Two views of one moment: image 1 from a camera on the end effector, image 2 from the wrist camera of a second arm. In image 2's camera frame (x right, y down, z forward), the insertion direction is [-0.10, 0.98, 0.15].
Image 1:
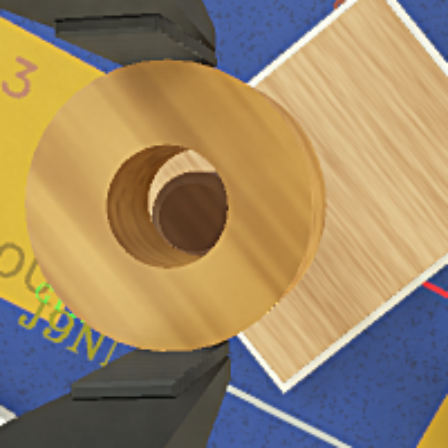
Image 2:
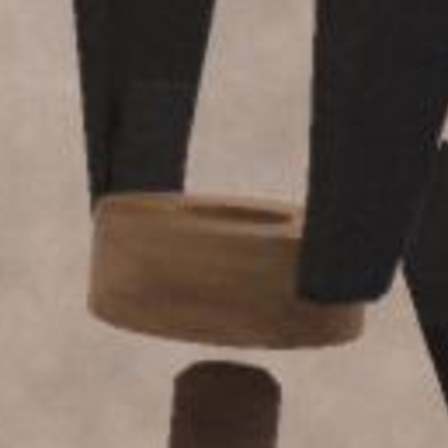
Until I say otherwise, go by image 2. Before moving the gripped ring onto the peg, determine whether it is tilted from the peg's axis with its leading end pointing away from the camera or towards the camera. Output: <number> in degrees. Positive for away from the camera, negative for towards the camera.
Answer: 0

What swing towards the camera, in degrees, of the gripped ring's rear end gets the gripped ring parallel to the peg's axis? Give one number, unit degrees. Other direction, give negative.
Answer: 0

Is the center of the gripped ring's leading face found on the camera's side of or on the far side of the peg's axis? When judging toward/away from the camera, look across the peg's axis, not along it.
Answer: Camera's side
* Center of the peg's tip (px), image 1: (193, 217)
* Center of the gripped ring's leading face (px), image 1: (201, 202)
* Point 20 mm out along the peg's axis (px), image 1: (146, 226)
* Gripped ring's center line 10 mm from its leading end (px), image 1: (179, 205)
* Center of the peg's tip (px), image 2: (229, 369)
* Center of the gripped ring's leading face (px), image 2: (225, 319)
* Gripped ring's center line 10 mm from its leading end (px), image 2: (232, 248)
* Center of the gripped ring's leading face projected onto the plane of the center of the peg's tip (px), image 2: (220, 375)
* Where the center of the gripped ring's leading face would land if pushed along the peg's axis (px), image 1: (216, 200)
